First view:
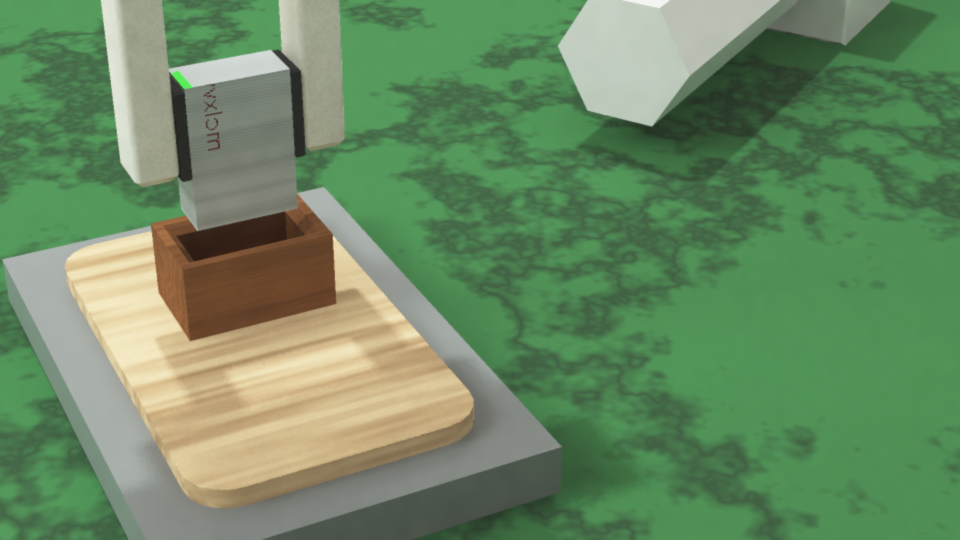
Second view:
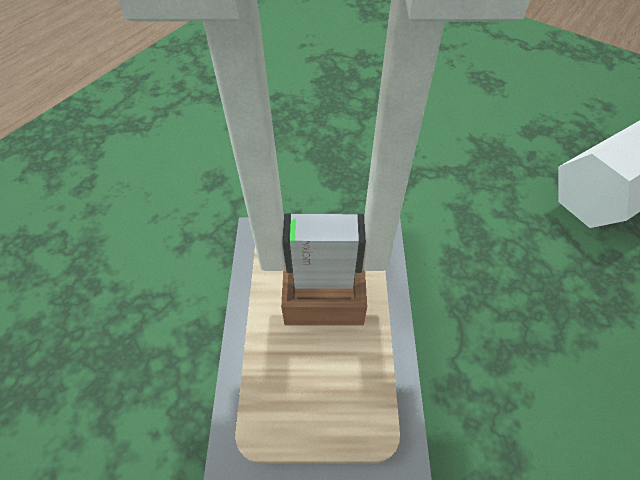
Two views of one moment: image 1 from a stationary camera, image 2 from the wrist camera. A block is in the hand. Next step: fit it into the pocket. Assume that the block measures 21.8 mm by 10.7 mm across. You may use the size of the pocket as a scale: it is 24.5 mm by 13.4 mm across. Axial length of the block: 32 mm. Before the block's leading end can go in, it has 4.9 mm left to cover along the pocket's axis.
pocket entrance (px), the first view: [241, 228]
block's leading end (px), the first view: [239, 208]
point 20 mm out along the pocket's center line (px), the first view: [234, 142]
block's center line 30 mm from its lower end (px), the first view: [229, 75]
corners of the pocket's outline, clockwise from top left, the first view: [175, 227], [284, 202], [307, 229], [195, 256]
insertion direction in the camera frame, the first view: [0.00, 0.86, 0.51]
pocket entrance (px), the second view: [324, 281]
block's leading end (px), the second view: [323, 276]
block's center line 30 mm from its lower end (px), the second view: [324, 229]
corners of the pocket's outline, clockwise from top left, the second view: [293, 267], [354, 267], [356, 297], [292, 297]
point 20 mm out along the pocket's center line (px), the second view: [324, 254]
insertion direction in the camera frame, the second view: [0.00, 0.56, 0.83]
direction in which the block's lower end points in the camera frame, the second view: [0.00, 0.56, 0.83]
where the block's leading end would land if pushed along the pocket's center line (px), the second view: [323, 282]
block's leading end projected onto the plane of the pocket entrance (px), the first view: [241, 229]
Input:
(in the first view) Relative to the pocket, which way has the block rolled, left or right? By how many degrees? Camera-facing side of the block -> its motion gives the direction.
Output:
0°
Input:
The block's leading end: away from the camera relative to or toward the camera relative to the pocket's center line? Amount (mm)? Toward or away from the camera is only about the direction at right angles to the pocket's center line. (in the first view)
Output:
toward, 0.3 mm
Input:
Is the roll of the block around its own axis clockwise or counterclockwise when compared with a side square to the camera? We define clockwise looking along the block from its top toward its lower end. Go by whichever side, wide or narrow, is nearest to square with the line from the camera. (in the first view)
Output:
counterclockwise
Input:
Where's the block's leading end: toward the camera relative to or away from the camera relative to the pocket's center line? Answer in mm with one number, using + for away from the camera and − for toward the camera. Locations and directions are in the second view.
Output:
-0.2
